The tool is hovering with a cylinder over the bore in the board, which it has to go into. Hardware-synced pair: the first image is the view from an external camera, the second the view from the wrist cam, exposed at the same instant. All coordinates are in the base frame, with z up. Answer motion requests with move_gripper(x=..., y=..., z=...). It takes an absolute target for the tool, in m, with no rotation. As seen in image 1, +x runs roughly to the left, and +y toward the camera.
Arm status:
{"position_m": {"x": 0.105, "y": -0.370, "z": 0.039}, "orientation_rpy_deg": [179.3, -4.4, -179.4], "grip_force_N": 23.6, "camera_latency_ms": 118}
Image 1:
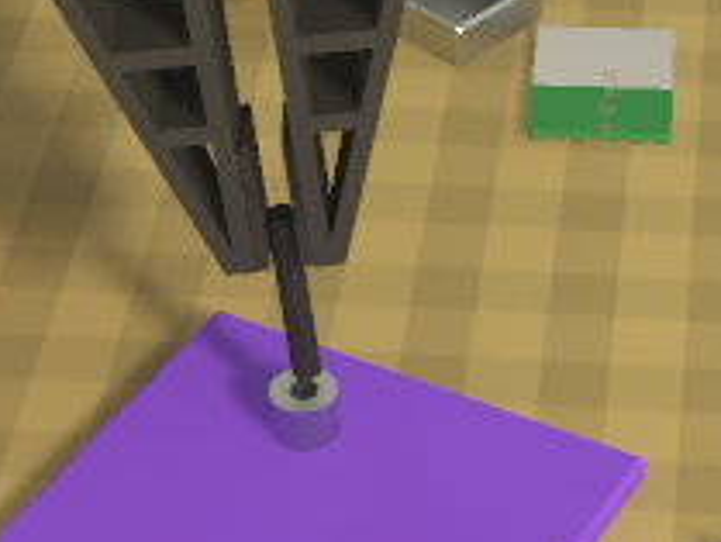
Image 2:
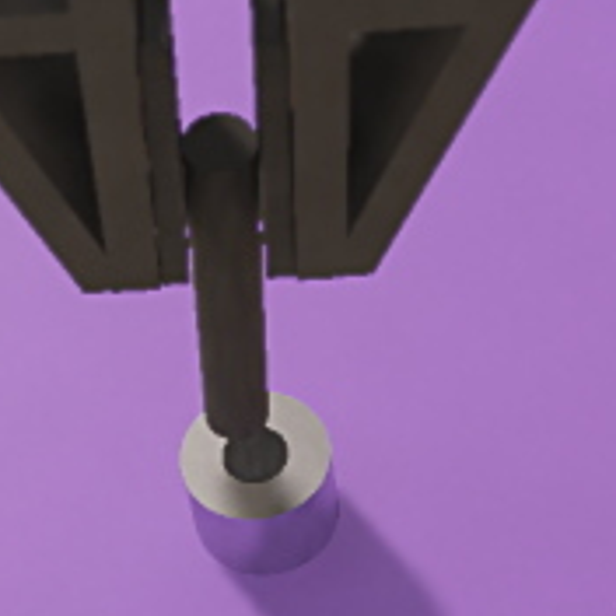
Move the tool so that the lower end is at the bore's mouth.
move_gripper(x=0.106, y=-0.371, z=0.035)
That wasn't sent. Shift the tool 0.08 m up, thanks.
move_gripper(x=0.105, y=-0.370, z=0.119)
